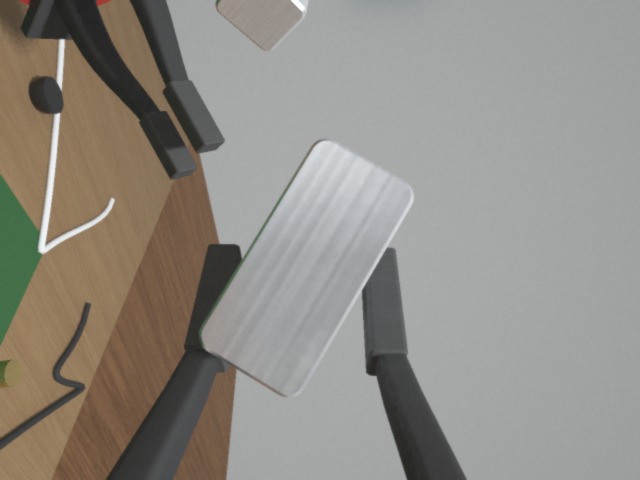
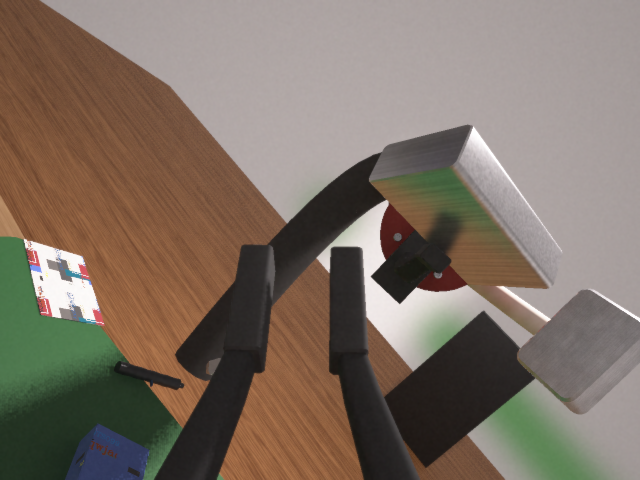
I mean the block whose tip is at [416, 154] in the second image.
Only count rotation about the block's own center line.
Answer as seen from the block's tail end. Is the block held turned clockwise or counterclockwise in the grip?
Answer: Clockwise
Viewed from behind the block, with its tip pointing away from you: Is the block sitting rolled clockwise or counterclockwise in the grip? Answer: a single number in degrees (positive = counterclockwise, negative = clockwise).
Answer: -30
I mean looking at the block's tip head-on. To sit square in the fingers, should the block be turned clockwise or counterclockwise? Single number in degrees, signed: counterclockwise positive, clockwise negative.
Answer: -30
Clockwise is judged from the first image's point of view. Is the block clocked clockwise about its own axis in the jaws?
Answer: Yes
